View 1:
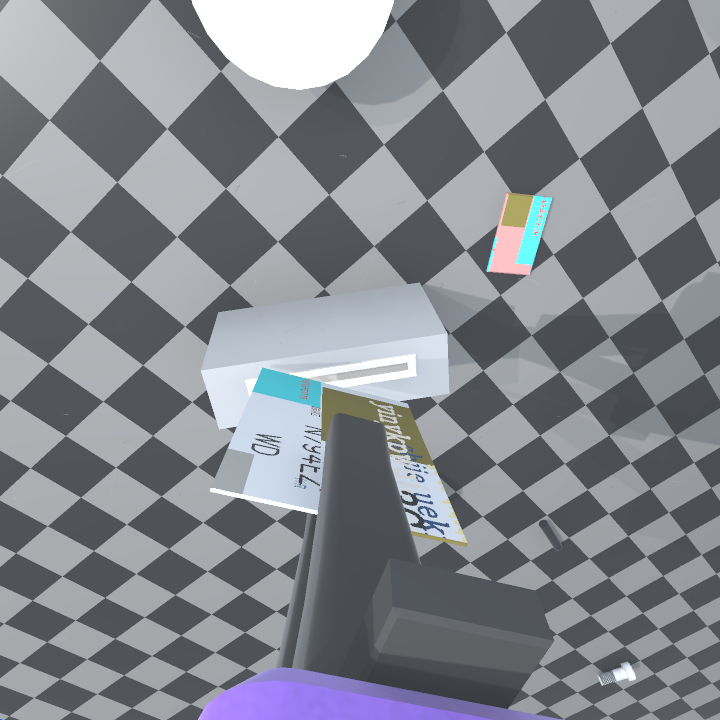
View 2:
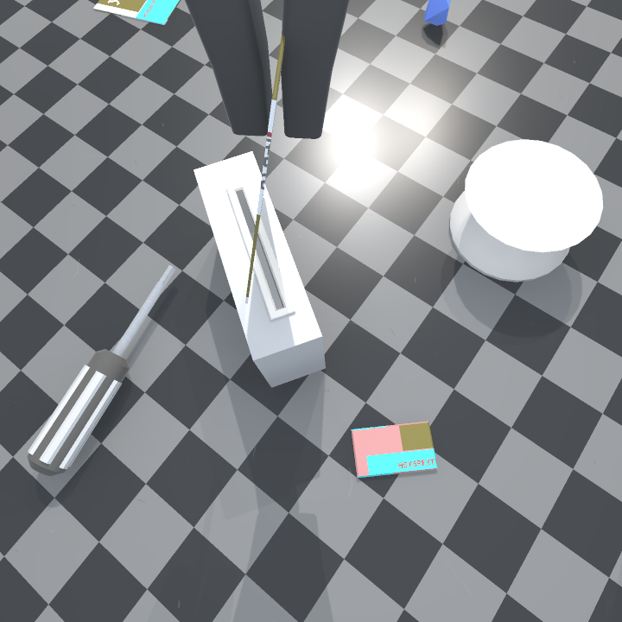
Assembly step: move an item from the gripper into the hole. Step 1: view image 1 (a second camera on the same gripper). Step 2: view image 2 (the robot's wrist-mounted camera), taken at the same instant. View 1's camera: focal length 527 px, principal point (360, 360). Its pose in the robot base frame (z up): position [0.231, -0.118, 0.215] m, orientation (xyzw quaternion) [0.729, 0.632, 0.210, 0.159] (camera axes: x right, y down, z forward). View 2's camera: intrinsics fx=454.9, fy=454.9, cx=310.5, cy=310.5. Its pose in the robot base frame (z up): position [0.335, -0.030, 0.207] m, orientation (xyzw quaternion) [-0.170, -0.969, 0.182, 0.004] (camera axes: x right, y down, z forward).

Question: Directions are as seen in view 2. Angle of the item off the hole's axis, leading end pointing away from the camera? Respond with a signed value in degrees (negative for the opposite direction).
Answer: -1
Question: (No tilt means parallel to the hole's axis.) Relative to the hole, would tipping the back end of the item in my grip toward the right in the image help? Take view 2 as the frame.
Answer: No
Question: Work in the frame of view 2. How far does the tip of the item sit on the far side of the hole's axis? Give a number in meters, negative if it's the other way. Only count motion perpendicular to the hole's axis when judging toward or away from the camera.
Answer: -0.0008
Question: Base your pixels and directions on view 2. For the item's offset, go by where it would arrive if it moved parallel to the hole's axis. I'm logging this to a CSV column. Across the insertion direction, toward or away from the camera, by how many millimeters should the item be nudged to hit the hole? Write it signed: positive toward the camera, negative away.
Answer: -0.8
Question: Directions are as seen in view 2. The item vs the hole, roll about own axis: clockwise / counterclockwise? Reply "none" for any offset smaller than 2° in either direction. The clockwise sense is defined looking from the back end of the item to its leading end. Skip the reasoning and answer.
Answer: clockwise
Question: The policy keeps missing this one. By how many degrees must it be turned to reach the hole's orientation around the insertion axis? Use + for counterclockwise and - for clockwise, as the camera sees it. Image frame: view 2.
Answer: 23°
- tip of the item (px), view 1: (335, 386)
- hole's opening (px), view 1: (332, 379)
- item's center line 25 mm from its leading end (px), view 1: (337, 411)
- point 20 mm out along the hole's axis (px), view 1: (336, 410)
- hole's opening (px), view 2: (258, 245)
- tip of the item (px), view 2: (255, 241)
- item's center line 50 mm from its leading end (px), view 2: (269, 141)
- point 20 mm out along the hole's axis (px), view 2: (249, 217)
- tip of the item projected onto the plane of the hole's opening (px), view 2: (257, 247)
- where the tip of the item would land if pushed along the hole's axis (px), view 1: (335, 380)
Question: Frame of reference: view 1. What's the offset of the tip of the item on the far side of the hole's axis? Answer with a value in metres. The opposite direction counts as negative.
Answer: 0.0006
